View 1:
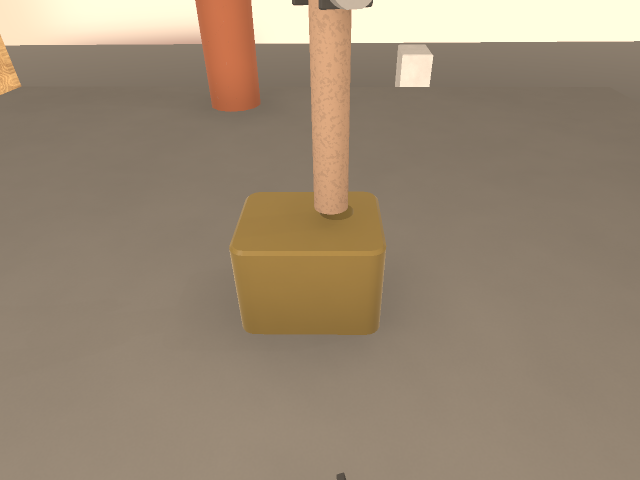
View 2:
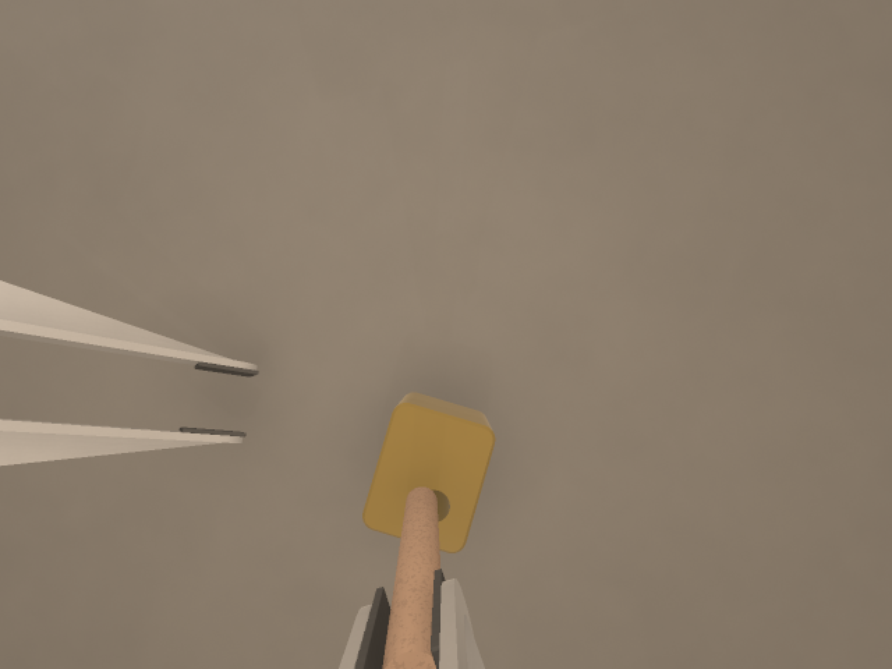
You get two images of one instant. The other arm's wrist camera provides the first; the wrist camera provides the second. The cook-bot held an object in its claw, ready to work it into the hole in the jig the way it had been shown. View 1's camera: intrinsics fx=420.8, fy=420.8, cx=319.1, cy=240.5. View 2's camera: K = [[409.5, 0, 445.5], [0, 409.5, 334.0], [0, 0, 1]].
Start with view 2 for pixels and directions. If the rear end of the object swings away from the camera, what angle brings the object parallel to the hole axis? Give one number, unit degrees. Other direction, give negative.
0

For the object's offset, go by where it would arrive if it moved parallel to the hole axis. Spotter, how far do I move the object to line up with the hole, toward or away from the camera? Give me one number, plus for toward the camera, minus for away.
-2.8 mm

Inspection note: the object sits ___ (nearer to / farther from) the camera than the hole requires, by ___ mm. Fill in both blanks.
Nearer to, 2.8 mm

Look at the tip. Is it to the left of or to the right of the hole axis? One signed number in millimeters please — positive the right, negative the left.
-5.0
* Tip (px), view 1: (331, 206)
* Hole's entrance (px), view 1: (336, 211)
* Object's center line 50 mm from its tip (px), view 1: (330, 56)
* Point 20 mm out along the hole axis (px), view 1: (336, 161)
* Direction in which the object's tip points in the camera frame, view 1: [0.02, 0.85, 0.53]
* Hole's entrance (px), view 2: (433, 506)
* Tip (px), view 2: (421, 502)
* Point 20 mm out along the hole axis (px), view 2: (431, 528)
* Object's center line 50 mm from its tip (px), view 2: (418, 576)
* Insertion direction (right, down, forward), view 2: [0.01, 0.03, 1.00]
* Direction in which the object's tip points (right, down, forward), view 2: [-0.04, 0.01, 1.00]
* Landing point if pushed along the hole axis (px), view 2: (422, 497)
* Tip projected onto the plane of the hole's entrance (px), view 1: (331, 218)
